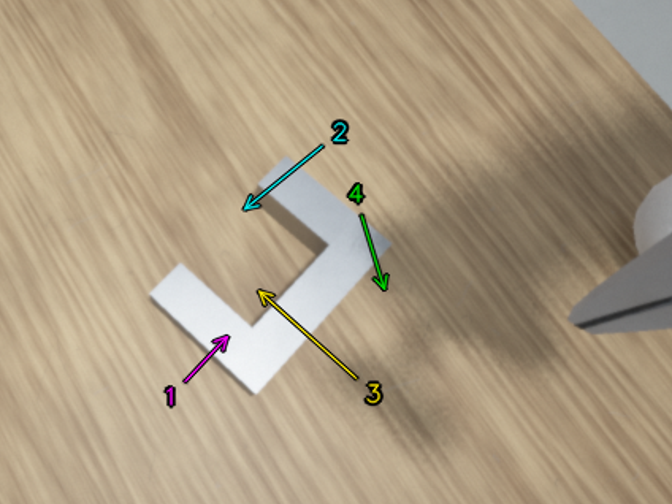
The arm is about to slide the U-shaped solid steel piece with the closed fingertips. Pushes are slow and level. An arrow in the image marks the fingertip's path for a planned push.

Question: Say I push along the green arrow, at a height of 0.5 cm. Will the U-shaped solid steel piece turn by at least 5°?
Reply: Yes.

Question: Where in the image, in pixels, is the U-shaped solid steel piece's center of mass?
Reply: (278, 283)

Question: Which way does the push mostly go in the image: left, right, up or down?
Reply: down

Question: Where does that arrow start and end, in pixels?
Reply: From (361, 215) to (384, 289)
